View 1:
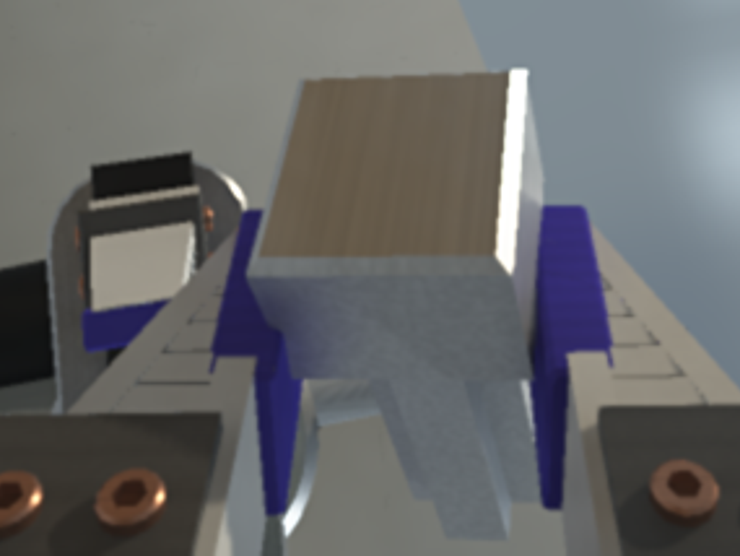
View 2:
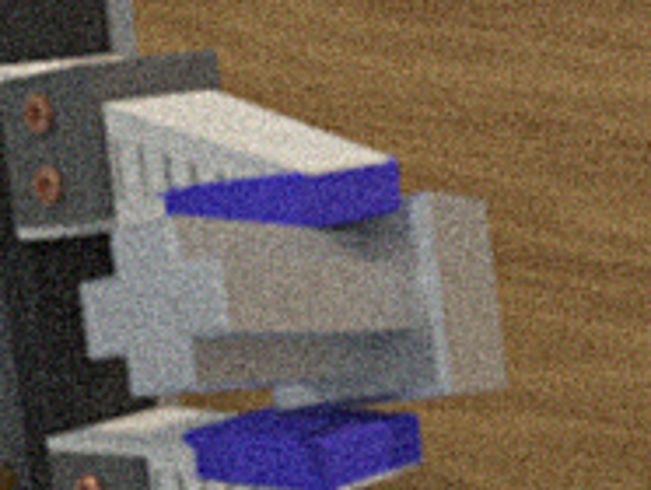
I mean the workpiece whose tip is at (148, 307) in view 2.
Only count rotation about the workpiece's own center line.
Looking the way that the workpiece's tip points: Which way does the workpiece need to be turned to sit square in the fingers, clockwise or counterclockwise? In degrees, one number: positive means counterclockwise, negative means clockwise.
+7

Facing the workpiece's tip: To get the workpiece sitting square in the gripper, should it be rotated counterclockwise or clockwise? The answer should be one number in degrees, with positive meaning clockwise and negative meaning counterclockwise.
+7
